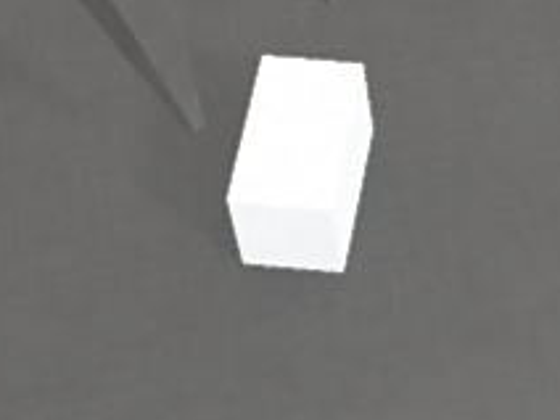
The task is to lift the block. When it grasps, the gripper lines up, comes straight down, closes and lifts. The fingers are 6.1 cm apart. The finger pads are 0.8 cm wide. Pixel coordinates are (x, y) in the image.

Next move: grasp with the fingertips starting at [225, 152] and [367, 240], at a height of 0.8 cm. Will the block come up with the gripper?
Yes
